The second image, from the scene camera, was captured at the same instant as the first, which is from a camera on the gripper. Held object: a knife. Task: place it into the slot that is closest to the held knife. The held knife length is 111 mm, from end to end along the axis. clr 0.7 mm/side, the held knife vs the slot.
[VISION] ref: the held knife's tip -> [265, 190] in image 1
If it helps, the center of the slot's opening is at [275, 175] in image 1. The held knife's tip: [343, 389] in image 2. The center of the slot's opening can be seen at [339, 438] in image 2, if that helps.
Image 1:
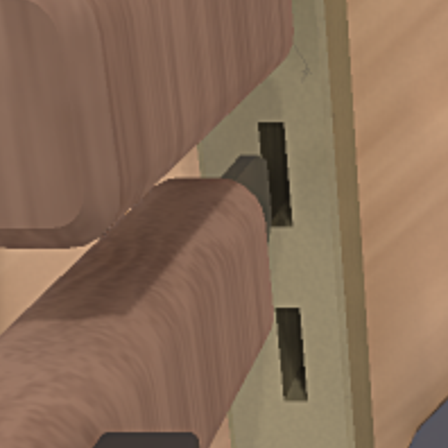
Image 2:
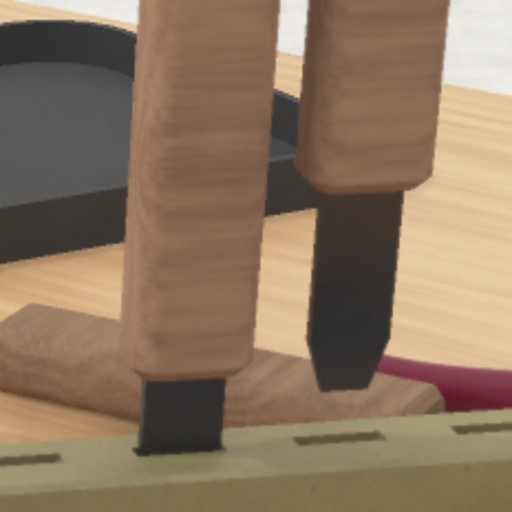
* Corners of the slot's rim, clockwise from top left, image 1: [257, 121], [284, 121], [293, 227], [267, 227]
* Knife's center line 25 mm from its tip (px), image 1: [225, 244]
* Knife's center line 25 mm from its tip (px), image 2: [357, 229]
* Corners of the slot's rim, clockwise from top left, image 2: [291, 437], [378, 431], [386, 439], [298, 445]
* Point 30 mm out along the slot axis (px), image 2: [356, 247]
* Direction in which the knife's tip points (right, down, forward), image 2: [0.01, 0.90, 0.44]
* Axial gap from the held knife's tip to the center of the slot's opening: 7.8 mm
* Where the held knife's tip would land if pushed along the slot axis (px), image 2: [338, 438]
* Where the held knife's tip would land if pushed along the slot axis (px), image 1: [276, 175]

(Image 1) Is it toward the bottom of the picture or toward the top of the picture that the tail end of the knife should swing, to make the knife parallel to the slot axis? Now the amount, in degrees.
0.0 deg
